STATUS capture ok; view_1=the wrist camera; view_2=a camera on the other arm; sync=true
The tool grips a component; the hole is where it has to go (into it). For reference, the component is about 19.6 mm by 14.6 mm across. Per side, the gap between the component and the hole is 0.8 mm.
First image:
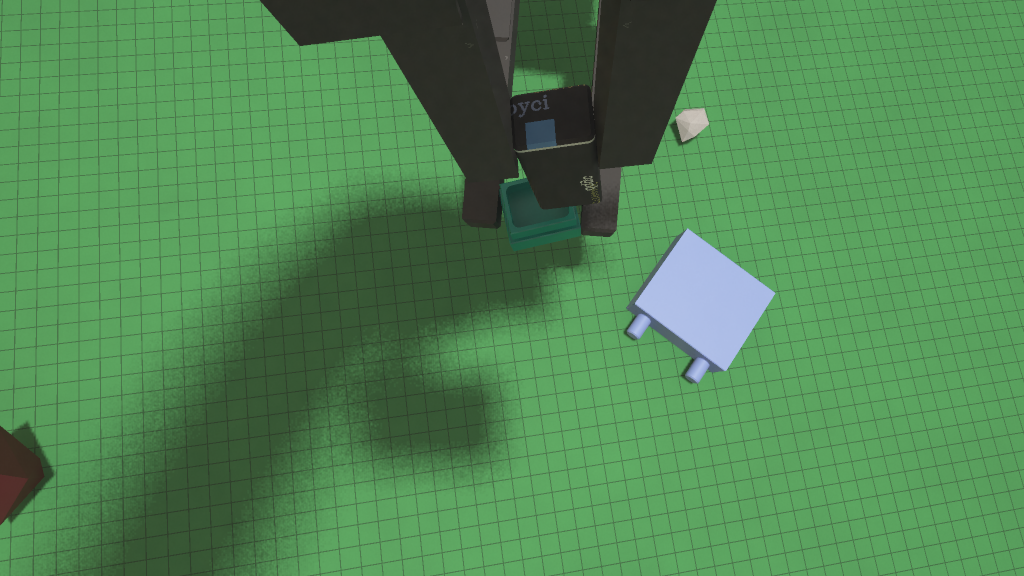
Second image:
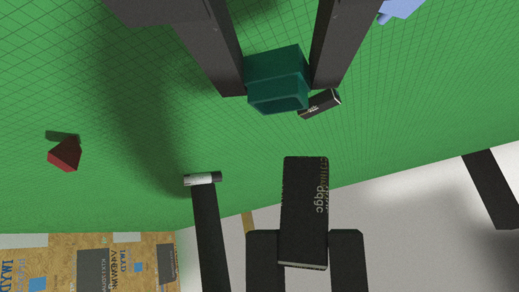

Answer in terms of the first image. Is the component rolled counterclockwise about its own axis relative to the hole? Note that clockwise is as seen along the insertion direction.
No
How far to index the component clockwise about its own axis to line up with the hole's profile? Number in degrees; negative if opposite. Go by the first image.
-8.0
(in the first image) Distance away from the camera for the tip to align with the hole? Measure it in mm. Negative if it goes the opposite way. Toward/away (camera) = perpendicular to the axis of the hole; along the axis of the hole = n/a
4
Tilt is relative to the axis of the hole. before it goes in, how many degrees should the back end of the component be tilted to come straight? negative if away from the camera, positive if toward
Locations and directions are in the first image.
+4.1°
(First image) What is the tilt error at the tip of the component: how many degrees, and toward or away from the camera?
4.1° toward the camera
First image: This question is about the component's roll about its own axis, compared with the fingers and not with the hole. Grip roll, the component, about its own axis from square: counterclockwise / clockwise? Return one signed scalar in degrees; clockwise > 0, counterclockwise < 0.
0.2
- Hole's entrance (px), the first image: (537, 201)
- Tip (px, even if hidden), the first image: (569, 185)
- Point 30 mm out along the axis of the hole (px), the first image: (531, 174)
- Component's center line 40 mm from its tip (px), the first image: (553, 127)
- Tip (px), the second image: (306, 159)
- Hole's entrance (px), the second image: (278, 106)
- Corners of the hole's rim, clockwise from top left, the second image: (252, 103), (295, 96), (304, 108), (264, 114)
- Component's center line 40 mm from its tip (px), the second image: (303, 252)
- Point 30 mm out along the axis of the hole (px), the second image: (281, 167)
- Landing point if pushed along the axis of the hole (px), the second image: (303, 106)
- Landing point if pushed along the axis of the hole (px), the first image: (570, 207)
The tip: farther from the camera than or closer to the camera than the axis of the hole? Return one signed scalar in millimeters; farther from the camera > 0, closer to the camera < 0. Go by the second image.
2
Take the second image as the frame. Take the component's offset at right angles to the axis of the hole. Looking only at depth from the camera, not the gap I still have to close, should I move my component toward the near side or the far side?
Toward the near side.
